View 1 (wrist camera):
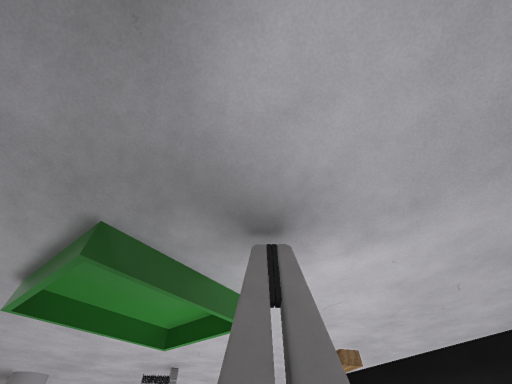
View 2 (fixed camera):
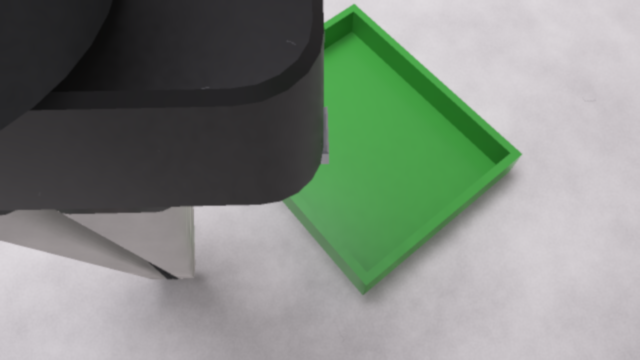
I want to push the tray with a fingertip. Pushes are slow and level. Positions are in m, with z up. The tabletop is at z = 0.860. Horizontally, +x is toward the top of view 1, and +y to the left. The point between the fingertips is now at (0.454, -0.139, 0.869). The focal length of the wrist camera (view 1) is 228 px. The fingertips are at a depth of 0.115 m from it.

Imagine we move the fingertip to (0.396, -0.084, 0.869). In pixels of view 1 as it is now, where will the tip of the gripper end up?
(184, 298)

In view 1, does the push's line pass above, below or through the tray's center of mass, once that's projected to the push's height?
Below it

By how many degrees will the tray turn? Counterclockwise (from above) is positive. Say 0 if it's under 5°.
-8
